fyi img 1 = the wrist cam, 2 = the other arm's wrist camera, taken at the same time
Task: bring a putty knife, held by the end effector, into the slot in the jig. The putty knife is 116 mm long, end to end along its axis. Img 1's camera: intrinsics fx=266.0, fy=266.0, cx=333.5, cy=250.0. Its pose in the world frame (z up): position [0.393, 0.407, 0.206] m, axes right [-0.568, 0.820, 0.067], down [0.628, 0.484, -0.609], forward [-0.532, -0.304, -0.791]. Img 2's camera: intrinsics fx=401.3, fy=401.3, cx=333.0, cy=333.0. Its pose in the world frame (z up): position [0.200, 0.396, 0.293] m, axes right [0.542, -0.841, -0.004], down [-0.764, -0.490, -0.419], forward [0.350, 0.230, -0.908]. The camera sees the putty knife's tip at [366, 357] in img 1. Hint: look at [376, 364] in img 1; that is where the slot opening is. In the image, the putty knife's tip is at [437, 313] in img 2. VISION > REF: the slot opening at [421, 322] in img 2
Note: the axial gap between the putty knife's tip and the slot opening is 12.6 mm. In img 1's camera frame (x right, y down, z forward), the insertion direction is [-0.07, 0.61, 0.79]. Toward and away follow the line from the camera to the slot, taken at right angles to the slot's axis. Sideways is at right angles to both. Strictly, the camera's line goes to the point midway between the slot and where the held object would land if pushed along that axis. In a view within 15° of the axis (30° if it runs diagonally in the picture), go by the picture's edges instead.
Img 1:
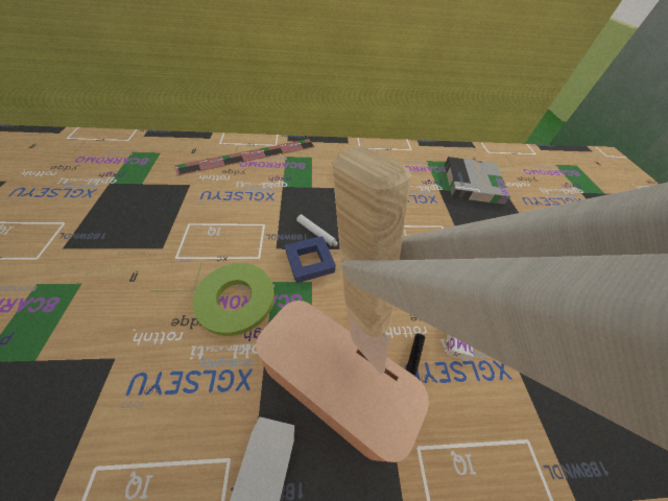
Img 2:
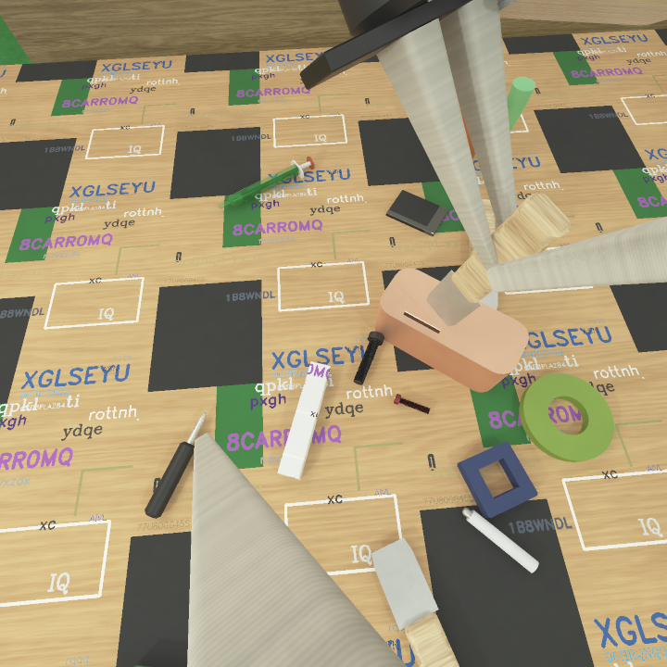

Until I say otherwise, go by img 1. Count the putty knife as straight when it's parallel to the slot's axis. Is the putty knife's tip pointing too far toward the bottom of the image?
Yes
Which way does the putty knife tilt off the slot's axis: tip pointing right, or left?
Right
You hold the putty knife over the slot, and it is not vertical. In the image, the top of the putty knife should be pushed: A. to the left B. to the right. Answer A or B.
B
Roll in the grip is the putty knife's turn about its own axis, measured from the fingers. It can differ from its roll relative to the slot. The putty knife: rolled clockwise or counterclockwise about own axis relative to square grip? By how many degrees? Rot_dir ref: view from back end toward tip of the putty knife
0°
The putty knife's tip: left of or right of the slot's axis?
Left
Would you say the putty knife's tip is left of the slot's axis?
Yes
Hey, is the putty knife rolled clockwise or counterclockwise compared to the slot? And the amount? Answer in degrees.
Clockwise, 19°
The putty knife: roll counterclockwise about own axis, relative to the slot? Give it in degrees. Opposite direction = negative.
-19
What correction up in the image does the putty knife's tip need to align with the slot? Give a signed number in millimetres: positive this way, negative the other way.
0.0
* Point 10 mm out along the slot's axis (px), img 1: [380, 359]
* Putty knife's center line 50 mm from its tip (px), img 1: [367, 308]
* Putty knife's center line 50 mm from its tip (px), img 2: [472, 281]
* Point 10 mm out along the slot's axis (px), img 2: [424, 315]
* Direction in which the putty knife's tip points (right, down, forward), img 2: [-0.15, 0.30, 0.94]
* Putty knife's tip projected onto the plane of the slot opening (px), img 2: [433, 321]
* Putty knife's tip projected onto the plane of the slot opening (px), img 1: [363, 363]
